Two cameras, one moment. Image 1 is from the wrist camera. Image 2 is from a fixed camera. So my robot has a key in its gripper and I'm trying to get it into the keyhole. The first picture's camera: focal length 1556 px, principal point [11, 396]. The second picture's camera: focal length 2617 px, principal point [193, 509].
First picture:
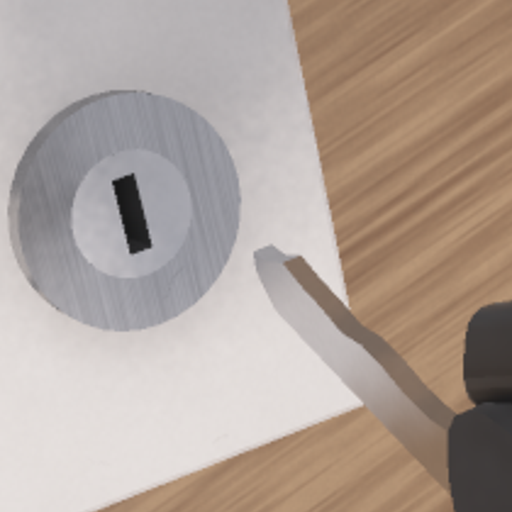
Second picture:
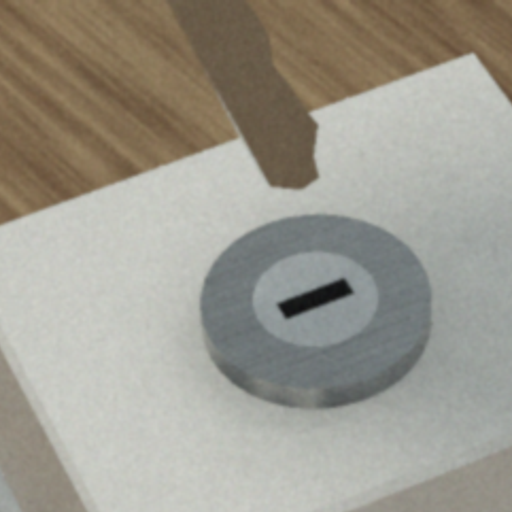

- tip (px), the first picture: [263, 257]
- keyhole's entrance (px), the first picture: [132, 214]
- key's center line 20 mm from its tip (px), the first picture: [374, 369]
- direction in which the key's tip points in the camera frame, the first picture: [-0.32, -0.52, 0.79]
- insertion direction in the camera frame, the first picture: [-0.31, -0.25, 0.92]
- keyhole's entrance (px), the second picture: [315, 298]
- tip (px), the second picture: [306, 178]
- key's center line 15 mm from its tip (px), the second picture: [256, 83]
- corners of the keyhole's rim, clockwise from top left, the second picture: [275, 303], [344, 277], [355, 293], [285, 320]
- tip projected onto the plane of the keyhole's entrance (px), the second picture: [312, 326]
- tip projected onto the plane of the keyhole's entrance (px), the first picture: [165, 221]
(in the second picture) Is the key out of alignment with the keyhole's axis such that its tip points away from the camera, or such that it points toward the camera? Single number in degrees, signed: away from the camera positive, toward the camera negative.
4
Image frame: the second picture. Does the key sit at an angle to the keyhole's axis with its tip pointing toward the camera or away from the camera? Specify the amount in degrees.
4° away
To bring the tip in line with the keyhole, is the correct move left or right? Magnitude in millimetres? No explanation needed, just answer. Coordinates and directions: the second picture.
0.4 mm right
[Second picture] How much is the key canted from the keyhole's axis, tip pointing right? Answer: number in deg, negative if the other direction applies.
17
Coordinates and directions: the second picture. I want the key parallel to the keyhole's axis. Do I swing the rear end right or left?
right
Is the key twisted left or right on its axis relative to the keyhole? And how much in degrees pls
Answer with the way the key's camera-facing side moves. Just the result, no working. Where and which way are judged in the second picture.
4° right
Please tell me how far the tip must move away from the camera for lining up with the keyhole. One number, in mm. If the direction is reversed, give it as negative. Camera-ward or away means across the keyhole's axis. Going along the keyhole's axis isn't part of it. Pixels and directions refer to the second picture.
3.9
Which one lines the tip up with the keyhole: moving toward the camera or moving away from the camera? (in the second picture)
away
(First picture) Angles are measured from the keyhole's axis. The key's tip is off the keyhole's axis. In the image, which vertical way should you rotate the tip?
Down
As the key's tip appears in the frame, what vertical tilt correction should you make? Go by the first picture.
Tip tilted down
